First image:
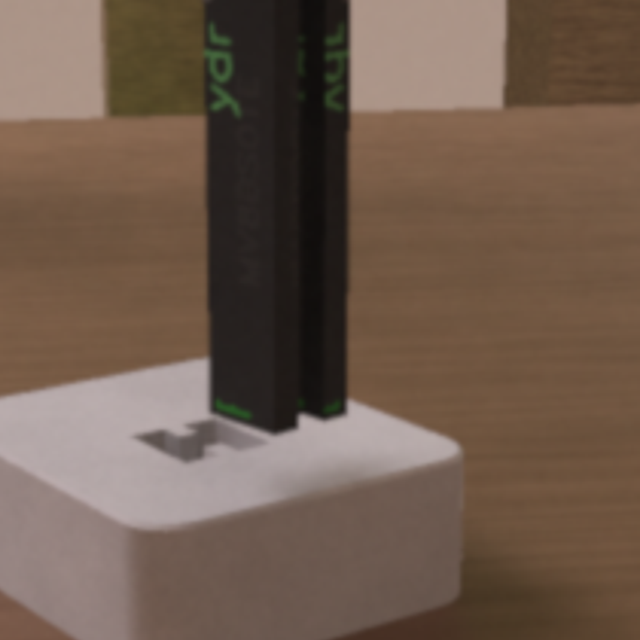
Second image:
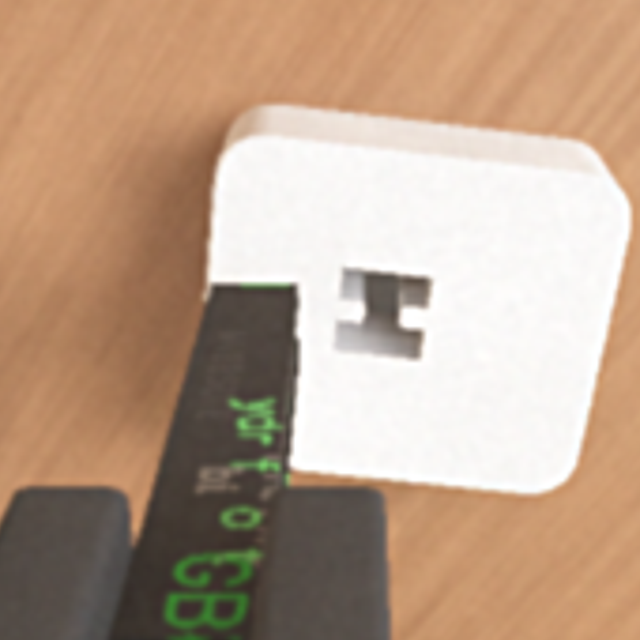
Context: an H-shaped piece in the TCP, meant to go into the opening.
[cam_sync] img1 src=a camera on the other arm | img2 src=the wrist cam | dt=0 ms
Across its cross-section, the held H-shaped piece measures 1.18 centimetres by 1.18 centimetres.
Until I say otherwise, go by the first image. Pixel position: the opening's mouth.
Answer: (200, 439)

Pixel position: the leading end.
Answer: (278, 414)

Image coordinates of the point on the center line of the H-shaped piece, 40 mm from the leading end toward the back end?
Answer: (277, 82)

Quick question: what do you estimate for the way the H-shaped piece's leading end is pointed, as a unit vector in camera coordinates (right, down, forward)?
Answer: [0.00, 0.94, 0.34]

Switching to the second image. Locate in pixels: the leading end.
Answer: (257, 322)

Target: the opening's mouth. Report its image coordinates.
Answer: (382, 314)

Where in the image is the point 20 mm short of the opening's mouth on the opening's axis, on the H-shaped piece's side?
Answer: (385, 373)

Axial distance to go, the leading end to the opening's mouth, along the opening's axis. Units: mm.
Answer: 7.9 mm

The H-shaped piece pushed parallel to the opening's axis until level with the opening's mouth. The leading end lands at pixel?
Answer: (261, 301)

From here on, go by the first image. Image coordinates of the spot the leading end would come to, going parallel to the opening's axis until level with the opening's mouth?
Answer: (278, 475)

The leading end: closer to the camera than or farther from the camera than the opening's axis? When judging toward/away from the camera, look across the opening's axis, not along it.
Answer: Closer

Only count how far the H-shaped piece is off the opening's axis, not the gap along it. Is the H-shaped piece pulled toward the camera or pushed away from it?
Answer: pulled

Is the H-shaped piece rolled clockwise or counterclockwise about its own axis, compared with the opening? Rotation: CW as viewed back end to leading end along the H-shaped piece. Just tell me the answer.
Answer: Counterclockwise
